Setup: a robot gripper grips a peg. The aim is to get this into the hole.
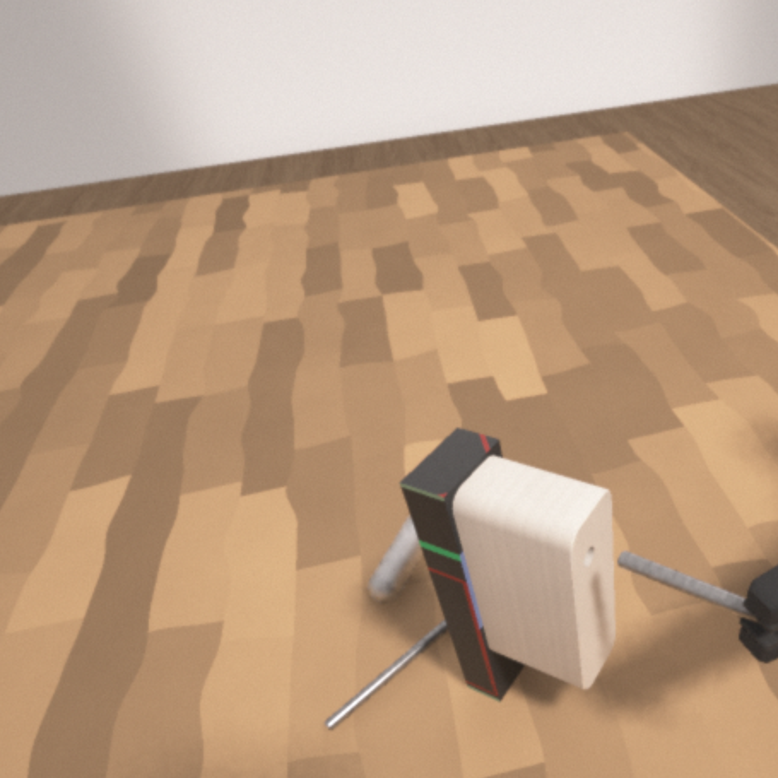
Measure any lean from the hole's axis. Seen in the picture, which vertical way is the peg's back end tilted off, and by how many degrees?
Down, 3°
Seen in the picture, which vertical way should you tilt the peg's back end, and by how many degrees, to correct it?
Up, 3°
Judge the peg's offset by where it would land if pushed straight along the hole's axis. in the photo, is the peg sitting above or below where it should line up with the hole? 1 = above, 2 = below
1
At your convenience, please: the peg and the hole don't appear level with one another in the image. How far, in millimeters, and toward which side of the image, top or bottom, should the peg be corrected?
Toward the bottom, 2.1 mm
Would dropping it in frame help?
Yes
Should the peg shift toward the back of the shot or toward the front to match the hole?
Toward the back
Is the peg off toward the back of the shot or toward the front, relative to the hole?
Toward the front
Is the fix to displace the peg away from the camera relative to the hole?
Yes
